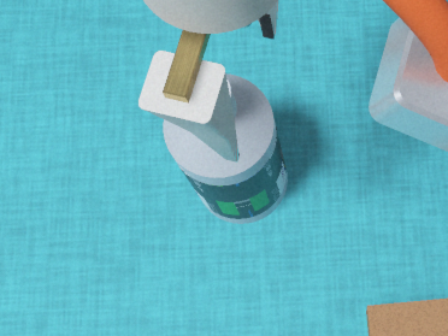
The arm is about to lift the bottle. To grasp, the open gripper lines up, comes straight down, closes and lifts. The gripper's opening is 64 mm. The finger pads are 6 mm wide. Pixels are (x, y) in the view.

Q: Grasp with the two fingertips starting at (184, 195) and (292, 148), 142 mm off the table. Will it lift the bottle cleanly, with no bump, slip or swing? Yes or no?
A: No
